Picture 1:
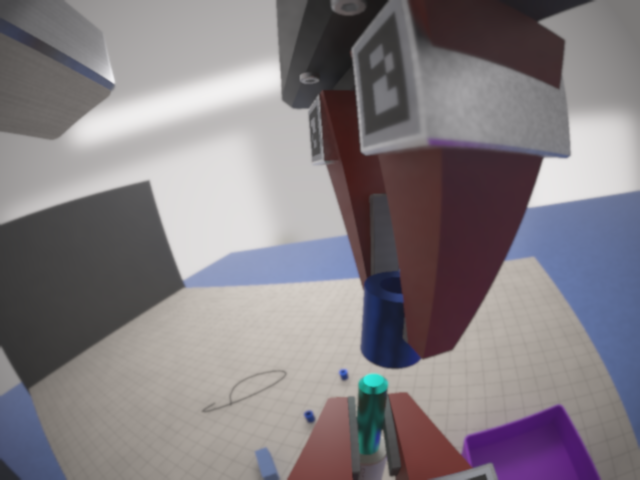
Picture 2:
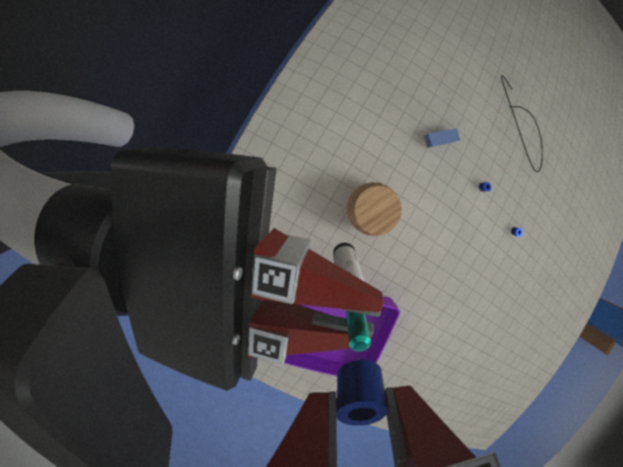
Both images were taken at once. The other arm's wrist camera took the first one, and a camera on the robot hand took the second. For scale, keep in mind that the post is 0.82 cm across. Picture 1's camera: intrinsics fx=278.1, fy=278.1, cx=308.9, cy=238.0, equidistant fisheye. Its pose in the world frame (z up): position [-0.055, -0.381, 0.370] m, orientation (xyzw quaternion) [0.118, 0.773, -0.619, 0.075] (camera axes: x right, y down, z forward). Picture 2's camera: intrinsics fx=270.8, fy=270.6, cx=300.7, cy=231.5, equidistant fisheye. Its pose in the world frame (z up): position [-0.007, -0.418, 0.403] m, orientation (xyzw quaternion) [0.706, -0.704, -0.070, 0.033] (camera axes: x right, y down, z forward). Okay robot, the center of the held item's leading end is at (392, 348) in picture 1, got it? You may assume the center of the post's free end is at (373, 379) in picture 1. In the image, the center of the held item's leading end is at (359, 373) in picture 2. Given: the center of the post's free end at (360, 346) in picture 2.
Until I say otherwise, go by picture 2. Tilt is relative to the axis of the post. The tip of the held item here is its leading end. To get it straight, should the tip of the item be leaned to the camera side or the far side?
Lean it 2° to the far side.

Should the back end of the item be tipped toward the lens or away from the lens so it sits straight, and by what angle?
Toward the lens, 2°

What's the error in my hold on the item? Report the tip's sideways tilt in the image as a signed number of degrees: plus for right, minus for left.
2°

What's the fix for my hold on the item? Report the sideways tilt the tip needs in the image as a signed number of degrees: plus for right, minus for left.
-2°

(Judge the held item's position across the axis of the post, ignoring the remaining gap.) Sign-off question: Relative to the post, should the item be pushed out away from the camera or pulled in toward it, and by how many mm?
In toward the camera, 3.8 mm

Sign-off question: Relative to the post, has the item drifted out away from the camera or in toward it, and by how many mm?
Out away from the camera, 3.8 mm
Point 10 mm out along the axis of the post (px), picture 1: (375, 350)
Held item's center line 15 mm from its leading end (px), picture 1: (399, 295)
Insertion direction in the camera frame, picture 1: [0.07, 0.97, 0.23]
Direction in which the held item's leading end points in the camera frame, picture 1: [0.03, 0.96, 0.26]
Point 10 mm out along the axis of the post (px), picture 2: (363, 365)
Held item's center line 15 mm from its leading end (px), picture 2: (361, 408)
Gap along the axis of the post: 10.3 mm
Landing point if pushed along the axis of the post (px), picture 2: (356, 353)
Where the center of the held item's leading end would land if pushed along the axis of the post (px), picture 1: (389, 378)
